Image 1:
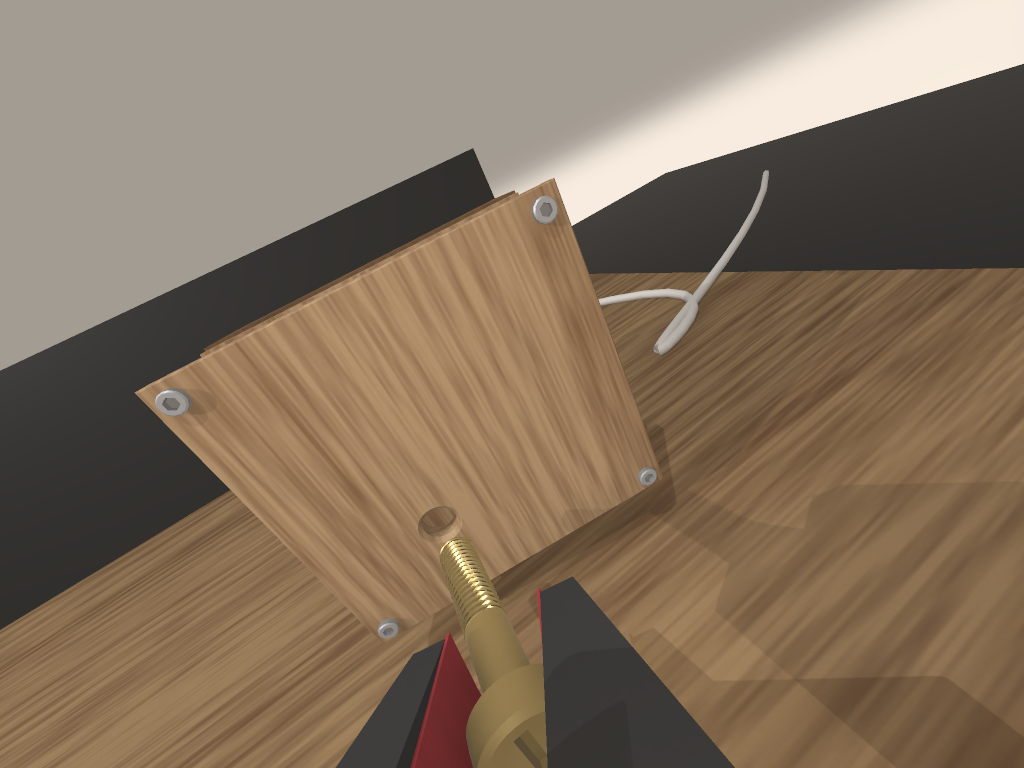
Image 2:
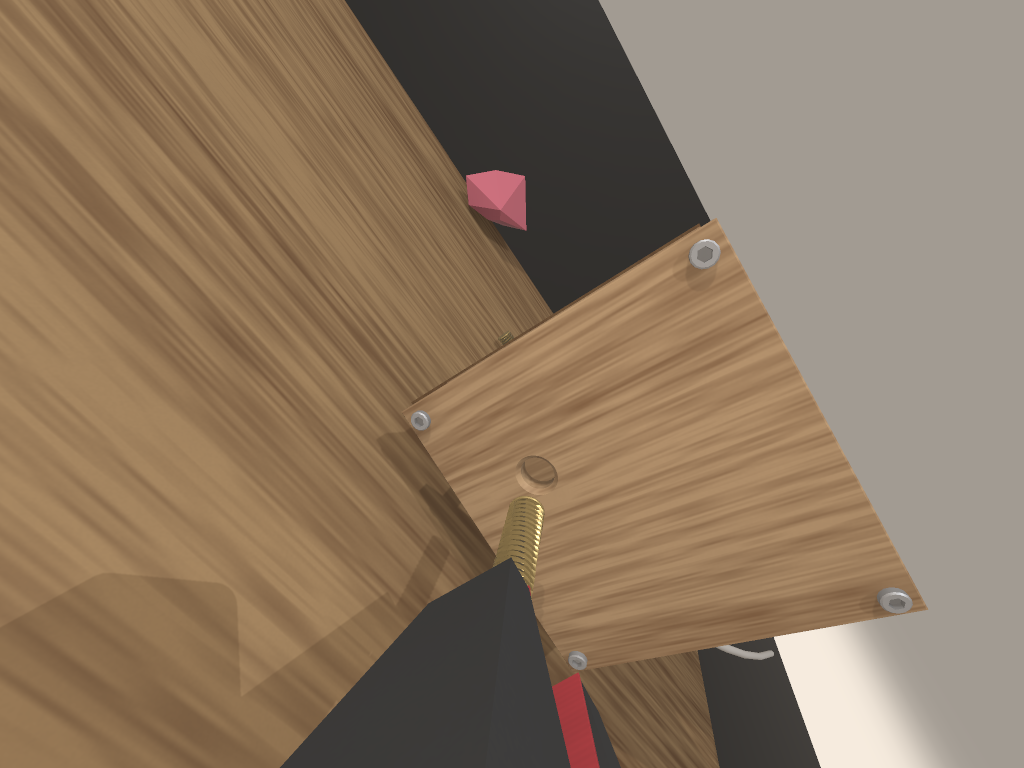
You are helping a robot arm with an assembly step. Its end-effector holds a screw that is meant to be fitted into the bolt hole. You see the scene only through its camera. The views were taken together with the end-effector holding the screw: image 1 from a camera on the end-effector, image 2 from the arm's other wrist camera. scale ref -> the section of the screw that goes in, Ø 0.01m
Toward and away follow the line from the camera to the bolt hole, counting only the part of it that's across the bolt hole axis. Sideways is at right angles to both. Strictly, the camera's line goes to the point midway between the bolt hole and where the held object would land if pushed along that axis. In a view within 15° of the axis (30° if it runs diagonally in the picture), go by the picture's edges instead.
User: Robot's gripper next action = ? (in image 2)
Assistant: Swing the screw's back end 9.1° to the left, pivoting on its leading end. Move the screw 1.9 mm to the left and 2.5 mm nearer to the camera. Then slide it straight in.
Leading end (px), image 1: [456, 552]
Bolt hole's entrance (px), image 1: [440, 525]
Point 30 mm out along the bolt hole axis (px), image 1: [452, 607]
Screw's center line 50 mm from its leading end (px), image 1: [528, 733]
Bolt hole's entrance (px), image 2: [536, 475]
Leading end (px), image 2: [527, 509]
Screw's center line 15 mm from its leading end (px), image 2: [518, 551]
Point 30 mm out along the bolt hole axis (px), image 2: [503, 539]
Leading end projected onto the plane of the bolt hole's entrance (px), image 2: [538, 484]
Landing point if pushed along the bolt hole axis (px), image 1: [450, 522]
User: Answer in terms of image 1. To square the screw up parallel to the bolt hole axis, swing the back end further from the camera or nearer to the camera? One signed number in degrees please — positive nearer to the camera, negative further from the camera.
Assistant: -6.5
